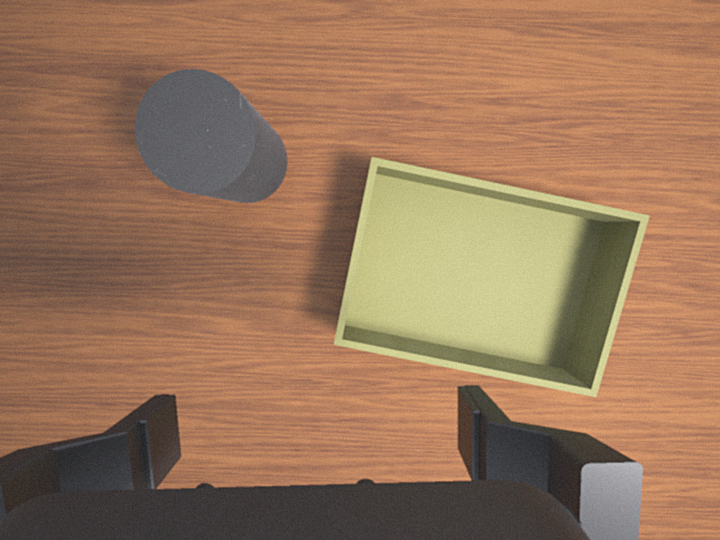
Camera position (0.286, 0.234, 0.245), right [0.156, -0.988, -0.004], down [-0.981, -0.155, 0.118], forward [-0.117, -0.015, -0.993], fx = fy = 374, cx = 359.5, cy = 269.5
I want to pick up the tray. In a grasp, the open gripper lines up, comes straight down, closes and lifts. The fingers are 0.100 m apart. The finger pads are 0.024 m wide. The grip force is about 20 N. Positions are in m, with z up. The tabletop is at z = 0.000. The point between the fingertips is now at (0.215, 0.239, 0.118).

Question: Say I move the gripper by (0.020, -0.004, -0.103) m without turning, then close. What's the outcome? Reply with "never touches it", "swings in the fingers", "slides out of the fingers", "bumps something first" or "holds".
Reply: holds
